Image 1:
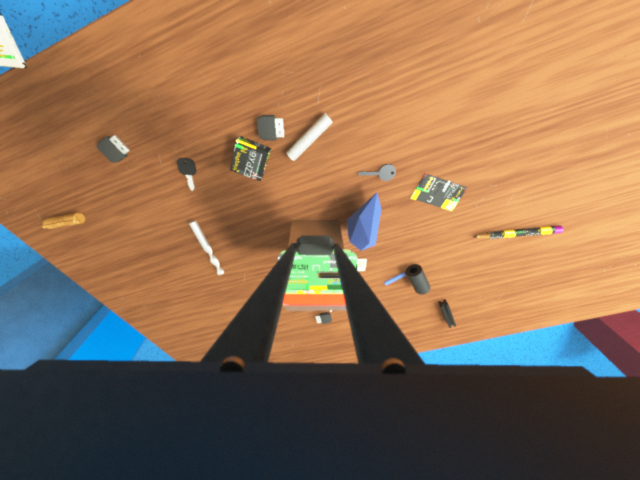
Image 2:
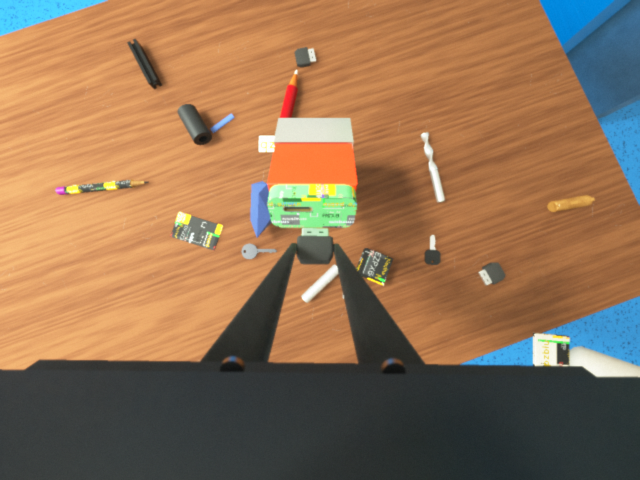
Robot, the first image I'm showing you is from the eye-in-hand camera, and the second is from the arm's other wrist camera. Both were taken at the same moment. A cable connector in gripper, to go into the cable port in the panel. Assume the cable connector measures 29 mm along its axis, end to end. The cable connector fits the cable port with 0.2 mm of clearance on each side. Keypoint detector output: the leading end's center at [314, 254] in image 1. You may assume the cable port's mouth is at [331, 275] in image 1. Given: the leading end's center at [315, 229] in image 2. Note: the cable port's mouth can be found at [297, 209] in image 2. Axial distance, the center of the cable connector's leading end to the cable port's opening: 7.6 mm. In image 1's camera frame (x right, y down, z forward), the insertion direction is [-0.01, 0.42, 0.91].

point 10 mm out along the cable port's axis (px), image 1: [332, 271]
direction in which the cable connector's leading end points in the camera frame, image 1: [-0.01, 0.42, 0.91]
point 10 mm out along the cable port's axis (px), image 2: [296, 219]
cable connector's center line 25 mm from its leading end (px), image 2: [314, 257]
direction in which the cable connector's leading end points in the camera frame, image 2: [0.01, -0.80, 0.60]
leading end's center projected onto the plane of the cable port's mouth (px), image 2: [315, 222]
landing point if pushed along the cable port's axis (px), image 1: [314, 257]

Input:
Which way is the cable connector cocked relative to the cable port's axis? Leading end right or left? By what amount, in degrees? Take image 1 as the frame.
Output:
0°

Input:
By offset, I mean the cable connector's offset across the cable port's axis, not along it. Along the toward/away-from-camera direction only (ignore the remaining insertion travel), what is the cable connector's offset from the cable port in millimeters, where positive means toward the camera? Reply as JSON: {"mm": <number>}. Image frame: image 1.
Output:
{"mm": -13.2}

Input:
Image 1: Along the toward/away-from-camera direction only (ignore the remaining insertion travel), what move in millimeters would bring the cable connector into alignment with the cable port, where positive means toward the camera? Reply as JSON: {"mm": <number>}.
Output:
{"mm": 13.2}

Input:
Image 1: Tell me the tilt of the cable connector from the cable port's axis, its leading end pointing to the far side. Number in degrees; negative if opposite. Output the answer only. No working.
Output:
0

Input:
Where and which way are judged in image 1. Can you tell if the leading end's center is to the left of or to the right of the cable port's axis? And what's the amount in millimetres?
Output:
left, 15.0 mm

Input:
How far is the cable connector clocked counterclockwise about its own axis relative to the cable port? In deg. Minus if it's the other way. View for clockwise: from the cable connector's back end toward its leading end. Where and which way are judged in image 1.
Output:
-1

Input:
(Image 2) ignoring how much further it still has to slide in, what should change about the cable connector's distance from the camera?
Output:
make it closer

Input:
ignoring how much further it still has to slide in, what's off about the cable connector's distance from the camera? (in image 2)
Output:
it's too far
